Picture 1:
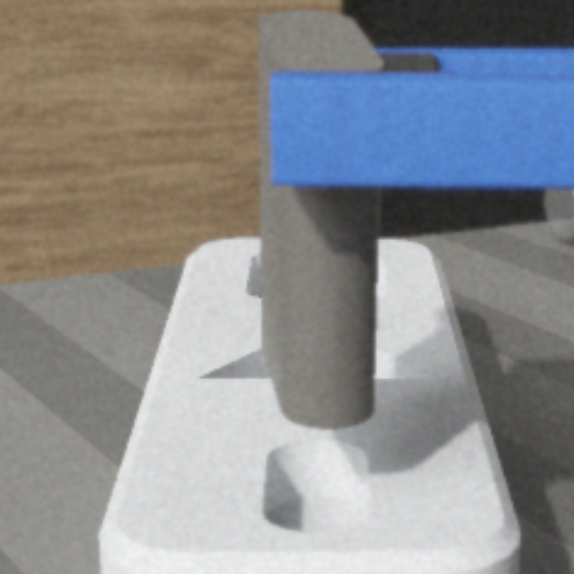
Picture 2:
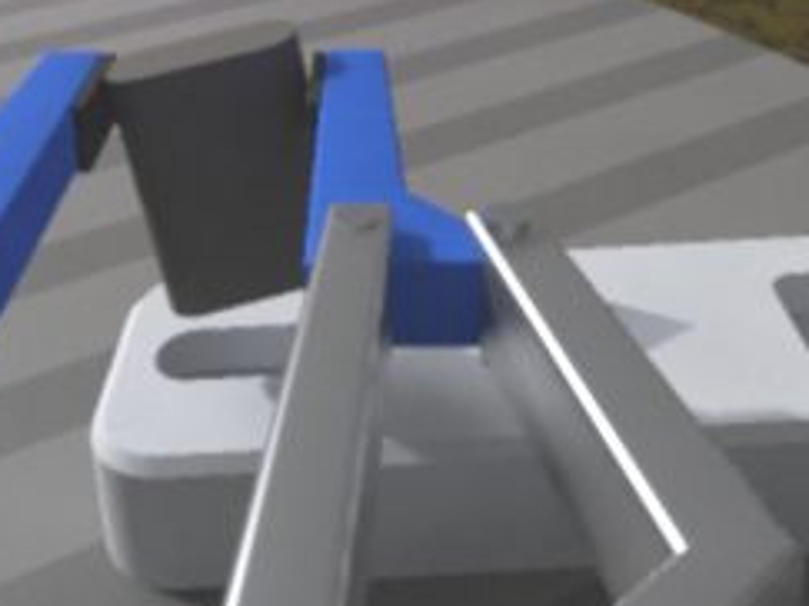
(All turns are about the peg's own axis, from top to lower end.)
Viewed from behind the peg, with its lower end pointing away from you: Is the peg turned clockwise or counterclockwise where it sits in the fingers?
Counterclockwise

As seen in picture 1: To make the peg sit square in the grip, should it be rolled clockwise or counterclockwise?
Clockwise

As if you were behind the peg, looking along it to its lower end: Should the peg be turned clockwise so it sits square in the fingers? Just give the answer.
Yes
